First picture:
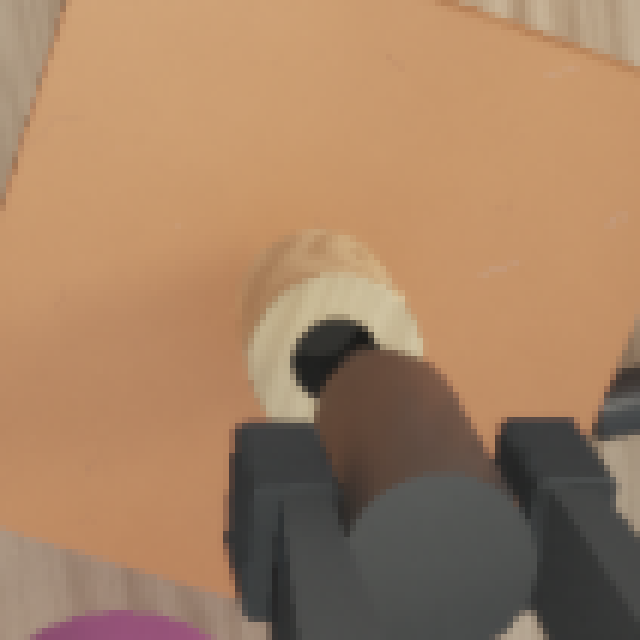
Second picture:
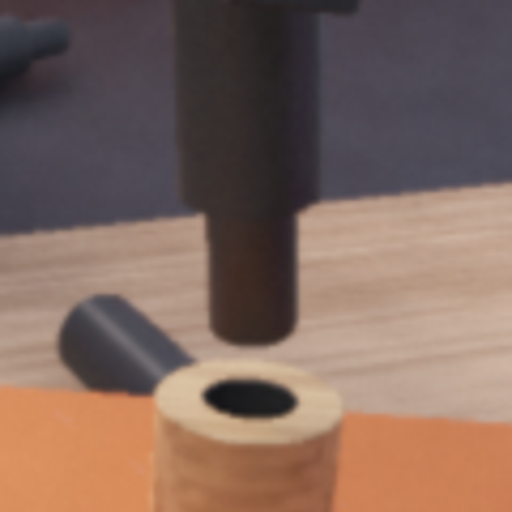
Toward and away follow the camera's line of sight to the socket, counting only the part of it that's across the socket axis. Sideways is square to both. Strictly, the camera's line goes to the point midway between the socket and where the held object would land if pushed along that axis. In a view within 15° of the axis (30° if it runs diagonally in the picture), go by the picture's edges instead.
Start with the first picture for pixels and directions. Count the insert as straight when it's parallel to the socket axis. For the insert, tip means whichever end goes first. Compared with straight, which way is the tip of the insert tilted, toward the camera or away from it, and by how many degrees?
Away from the camera, 8°
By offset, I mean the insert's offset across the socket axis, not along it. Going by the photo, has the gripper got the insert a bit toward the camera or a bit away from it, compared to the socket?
A bit away from the camera, 2.7 mm.
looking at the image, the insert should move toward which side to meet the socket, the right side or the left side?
the left side
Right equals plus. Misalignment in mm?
3.3 mm
